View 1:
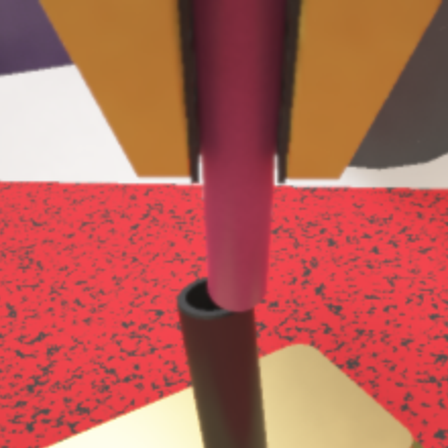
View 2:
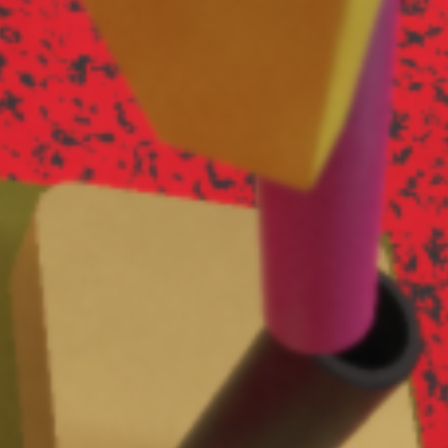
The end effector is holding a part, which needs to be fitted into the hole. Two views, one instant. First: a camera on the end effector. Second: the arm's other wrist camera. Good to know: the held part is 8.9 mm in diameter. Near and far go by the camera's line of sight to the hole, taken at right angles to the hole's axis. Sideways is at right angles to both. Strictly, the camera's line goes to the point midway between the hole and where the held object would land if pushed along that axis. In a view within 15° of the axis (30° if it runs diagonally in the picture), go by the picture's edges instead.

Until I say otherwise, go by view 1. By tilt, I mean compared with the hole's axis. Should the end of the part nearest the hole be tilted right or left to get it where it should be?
right
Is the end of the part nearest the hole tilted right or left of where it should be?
left
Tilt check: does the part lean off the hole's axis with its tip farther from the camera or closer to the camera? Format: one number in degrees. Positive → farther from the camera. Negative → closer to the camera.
23
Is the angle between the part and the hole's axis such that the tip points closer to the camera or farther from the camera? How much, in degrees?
23° farther
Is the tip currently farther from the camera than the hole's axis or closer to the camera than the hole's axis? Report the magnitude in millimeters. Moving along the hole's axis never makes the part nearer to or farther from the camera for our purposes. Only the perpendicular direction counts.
4.6 mm closer
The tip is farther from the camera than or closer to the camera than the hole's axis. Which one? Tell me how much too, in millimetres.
4.6 mm closer
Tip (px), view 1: [237, 286]
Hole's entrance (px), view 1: [214, 294]
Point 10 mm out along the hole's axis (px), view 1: [205, 235]
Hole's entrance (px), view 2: [359, 320]
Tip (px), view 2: [317, 305]
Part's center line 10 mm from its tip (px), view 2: [319, 220]
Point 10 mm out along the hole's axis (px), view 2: [415, 252]
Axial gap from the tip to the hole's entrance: 3.7 mm
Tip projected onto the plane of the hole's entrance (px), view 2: [298, 330]
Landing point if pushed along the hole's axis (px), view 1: [240, 307]
